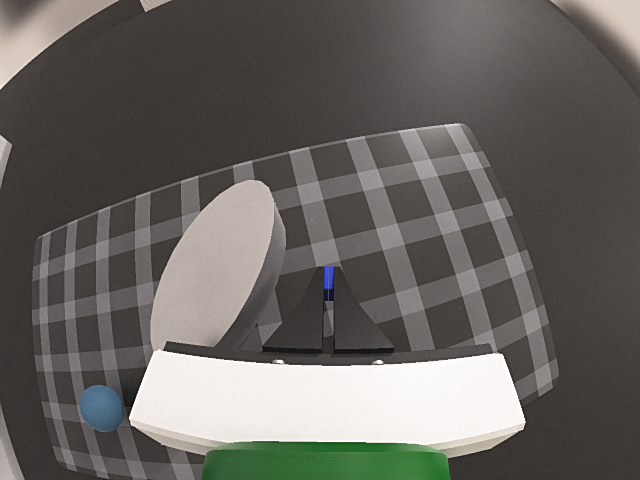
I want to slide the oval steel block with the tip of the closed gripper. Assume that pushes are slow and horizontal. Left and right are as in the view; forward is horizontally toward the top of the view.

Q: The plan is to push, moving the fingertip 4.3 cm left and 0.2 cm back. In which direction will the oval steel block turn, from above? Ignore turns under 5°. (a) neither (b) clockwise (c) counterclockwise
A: a

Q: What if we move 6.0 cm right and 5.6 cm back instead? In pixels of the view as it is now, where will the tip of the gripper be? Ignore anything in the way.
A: [446, 374]

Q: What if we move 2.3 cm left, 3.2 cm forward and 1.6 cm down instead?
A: [289, 225]

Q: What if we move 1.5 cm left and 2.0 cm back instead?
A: [299, 312]

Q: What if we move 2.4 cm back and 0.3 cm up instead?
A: [329, 320]
